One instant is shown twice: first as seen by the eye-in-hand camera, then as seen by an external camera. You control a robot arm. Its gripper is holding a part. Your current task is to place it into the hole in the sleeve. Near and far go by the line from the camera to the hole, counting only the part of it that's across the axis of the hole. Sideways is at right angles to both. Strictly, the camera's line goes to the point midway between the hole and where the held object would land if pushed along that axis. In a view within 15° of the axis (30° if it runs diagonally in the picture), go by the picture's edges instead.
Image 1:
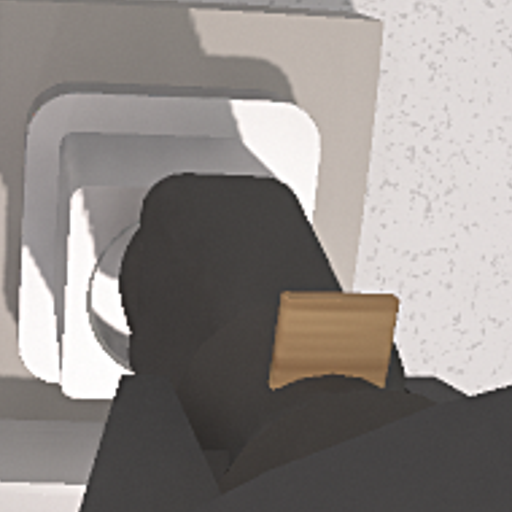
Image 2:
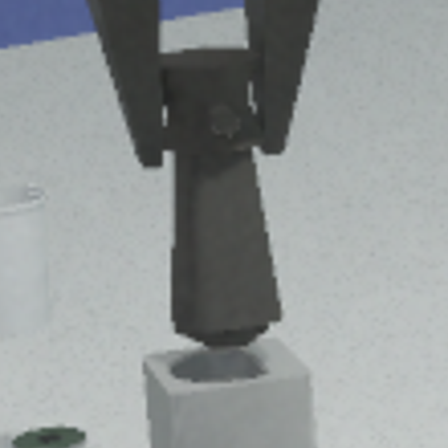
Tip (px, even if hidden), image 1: [204, 269]
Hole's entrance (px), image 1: [179, 298]
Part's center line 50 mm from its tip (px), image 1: [284, 421]
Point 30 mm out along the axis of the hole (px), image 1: [214, 381]
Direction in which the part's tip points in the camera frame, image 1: [-0.01, -0.23, 0.97]
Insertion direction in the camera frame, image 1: [-0.01, -0.24, 0.97]
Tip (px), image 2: [229, 341]
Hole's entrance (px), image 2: [225, 364]
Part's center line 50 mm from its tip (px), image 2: [212, 149]
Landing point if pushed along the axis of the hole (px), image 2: [230, 356]
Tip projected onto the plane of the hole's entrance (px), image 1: [200, 260]
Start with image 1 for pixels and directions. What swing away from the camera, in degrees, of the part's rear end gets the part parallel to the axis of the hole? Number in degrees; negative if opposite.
1
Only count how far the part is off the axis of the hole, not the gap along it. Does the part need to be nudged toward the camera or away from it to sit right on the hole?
Away from it
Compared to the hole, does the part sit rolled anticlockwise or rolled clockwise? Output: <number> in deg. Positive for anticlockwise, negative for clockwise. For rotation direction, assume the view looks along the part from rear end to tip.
-1
